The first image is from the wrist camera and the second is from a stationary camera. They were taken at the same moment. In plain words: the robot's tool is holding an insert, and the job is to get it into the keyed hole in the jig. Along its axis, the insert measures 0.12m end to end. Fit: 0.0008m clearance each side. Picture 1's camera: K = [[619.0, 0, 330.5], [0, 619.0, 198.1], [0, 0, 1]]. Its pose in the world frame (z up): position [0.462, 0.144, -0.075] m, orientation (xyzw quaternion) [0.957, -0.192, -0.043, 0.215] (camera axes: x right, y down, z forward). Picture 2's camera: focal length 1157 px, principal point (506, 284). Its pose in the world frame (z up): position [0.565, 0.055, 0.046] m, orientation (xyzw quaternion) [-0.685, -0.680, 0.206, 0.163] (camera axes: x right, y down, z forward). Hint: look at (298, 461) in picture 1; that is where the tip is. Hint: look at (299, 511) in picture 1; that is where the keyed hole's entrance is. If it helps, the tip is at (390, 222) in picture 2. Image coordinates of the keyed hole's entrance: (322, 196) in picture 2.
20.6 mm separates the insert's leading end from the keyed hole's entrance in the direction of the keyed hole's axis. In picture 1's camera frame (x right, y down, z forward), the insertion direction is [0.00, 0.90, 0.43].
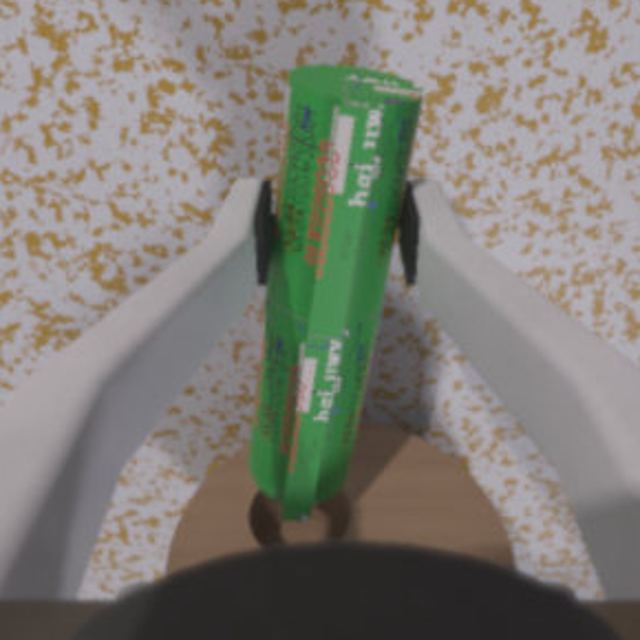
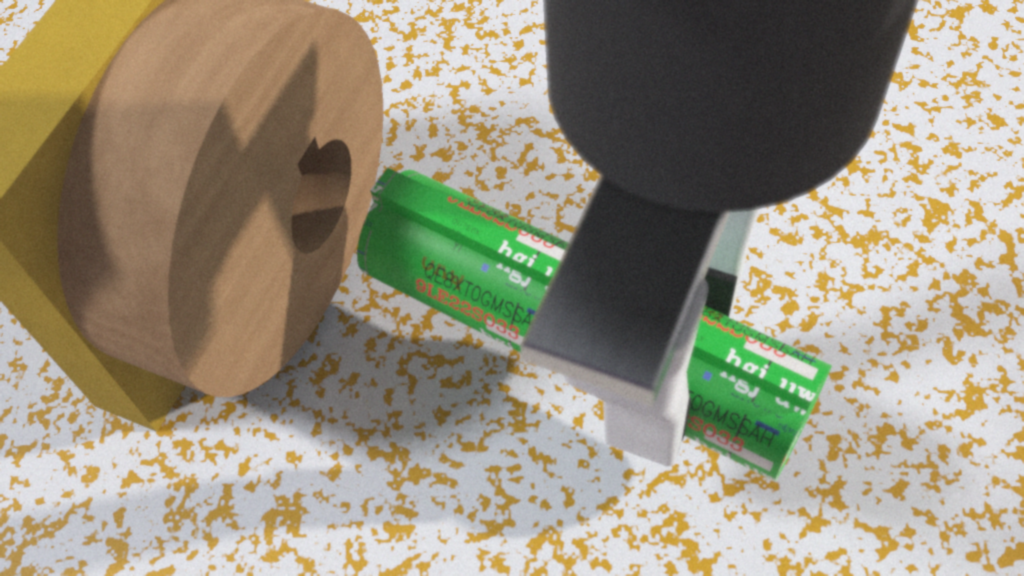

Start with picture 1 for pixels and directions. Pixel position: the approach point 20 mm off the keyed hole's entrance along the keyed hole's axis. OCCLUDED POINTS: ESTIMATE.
(298, 467)
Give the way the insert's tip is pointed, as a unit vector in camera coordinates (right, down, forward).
[-0.13, 0.90, 0.42]
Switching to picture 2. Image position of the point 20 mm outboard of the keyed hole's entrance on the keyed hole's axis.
(387, 218)
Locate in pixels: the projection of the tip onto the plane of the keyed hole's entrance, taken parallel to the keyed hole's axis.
(323, 200)
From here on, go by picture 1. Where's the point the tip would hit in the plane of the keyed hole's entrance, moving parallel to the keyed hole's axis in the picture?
(300, 507)
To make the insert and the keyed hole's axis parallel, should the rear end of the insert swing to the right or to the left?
Left
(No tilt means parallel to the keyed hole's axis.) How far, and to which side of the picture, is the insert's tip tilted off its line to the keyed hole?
8° to the left
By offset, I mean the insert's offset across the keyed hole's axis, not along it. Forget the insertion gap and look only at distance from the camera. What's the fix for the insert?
Move it toward the camera.
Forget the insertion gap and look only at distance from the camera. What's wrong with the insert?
Too far from the camera.
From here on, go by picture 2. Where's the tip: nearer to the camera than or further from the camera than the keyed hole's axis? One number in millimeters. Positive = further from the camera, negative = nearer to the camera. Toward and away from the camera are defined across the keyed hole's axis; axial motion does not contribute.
1.3
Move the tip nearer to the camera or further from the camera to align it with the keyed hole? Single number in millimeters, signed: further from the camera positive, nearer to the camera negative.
-1.3
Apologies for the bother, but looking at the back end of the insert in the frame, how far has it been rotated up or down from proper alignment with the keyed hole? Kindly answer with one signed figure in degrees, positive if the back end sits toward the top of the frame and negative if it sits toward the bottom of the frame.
-7°
